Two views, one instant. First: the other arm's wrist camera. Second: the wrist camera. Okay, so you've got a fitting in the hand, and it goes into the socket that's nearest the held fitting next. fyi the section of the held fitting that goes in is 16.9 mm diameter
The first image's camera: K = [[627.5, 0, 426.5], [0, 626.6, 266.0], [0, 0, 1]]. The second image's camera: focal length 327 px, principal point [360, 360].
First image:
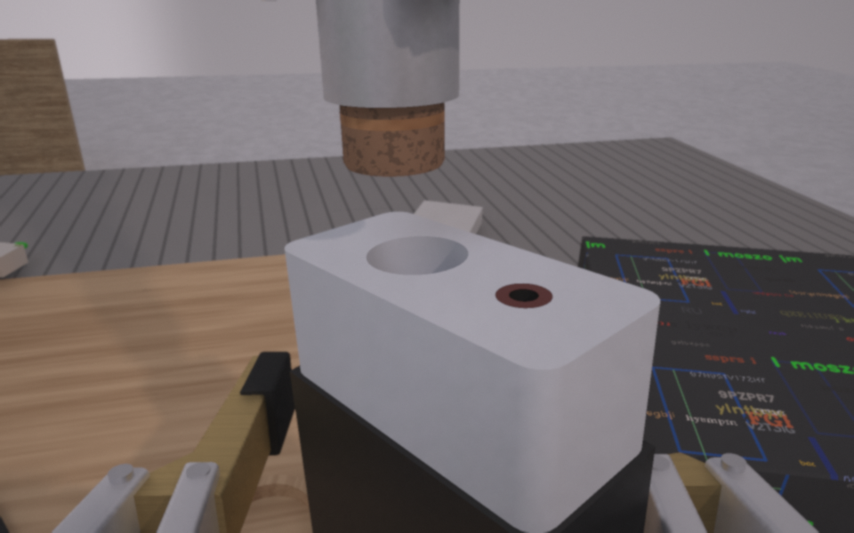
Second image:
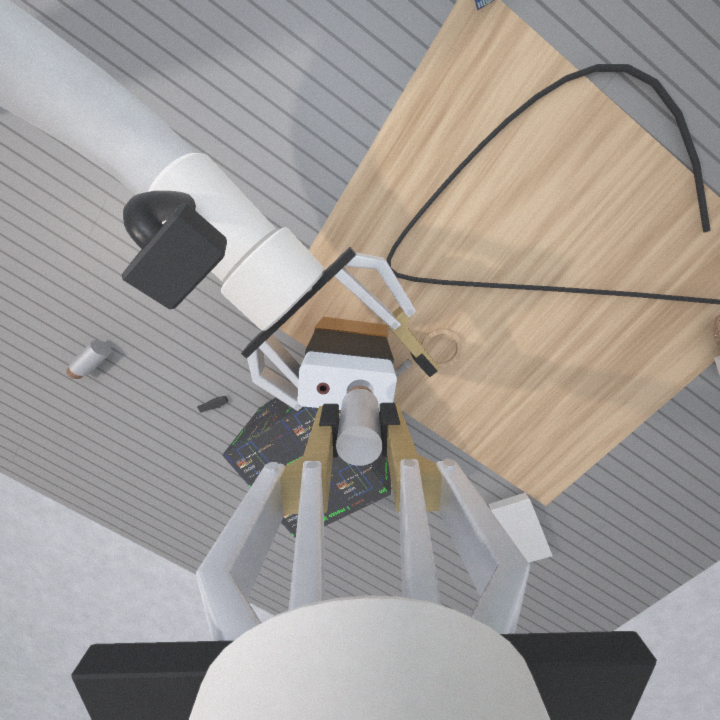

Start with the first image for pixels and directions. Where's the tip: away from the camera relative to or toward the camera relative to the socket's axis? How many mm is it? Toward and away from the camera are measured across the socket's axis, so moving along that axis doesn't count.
toward, 3.7 mm

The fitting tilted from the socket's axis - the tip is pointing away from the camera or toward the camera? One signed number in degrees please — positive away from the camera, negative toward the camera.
1

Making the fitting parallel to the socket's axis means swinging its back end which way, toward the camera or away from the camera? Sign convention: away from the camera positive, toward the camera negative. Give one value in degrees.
1

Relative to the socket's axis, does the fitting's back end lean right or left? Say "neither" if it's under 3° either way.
neither
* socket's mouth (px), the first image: [417, 254]
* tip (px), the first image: [394, 163]
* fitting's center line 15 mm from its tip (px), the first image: [390, 70]
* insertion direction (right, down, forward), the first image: [0.03, 0.92, 0.40]
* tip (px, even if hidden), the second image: [360, 397]
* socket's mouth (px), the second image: [360, 392]
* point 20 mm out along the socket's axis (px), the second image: [360, 405]
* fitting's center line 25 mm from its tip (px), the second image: [359, 417]
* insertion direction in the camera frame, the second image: [-0.01, -0.33, 0.94]
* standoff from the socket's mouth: 18.1 mm
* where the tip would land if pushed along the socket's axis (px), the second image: [359, 385]
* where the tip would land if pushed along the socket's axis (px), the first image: [399, 262]

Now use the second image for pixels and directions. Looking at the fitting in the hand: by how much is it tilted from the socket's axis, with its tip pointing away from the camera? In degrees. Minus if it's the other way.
0
